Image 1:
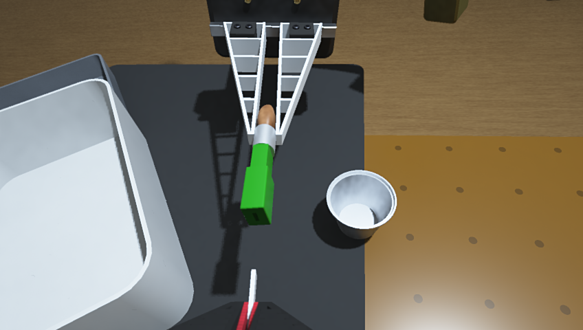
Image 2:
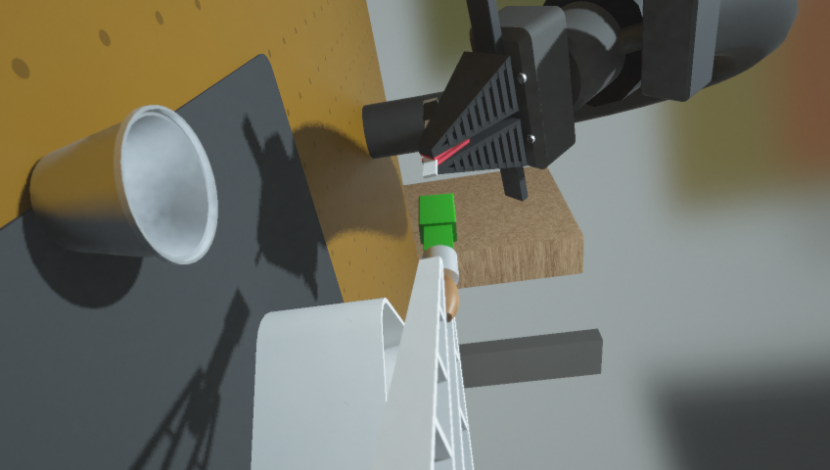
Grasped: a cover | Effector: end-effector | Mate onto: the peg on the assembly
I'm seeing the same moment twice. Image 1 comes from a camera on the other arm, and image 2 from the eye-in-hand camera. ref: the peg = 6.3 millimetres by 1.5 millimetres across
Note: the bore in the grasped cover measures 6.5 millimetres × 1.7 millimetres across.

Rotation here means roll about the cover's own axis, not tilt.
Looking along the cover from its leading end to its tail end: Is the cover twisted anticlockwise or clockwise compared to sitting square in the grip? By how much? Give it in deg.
Anticlockwise, 9.9°
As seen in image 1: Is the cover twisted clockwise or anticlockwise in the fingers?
Anticlockwise
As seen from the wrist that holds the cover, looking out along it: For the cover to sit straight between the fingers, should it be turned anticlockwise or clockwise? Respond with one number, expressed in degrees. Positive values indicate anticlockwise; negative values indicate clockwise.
9.9
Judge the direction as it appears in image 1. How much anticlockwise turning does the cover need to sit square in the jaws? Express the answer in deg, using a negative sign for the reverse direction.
-9.9
